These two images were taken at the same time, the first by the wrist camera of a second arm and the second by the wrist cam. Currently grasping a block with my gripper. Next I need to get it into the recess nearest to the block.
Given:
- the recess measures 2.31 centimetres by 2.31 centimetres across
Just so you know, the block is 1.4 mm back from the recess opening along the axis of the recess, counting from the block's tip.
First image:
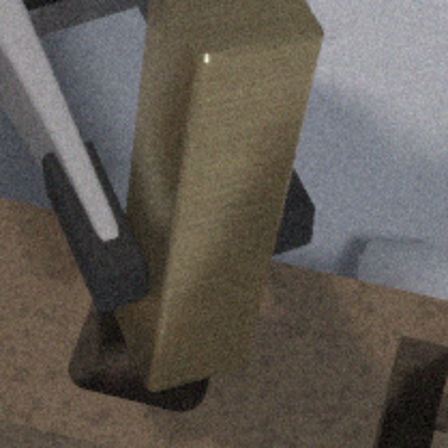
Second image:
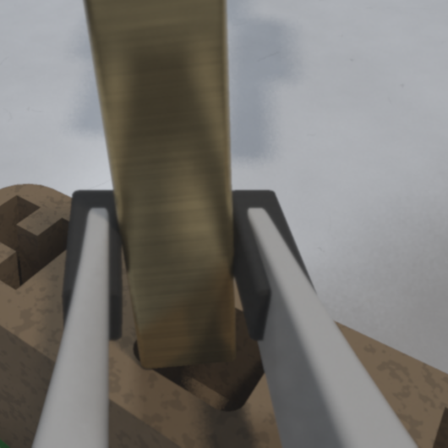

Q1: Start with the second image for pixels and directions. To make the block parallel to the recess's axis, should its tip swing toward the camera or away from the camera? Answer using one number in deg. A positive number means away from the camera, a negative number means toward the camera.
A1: -2.9

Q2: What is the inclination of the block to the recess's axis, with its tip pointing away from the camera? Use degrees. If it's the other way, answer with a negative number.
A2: 2.9
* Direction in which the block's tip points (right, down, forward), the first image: [-0.09, 0.58, 0.81]
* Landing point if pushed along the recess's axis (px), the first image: [179, 343]
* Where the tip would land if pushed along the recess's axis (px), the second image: [183, 334]
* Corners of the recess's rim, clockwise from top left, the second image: [187, 283], [289, 334], [234, 420], [124, 352]

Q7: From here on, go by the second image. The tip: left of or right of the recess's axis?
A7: Left

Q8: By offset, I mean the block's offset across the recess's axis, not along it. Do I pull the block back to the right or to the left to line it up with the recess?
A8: right
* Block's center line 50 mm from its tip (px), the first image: [215, 132]
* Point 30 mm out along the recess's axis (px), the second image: [223, 219]

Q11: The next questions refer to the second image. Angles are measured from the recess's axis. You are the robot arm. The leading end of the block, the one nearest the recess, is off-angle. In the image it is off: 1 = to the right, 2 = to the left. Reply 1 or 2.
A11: 1

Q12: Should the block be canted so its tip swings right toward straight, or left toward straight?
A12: Left
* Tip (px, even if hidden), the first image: [179, 339]
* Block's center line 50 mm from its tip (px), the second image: [162, 104]
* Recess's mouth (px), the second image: [208, 343]
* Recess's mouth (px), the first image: [149, 341]

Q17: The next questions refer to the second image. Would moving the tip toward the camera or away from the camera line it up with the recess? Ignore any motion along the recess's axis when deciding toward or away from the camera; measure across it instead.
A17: Toward
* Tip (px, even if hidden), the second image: [184, 329]
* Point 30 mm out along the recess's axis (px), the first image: [144, 237]
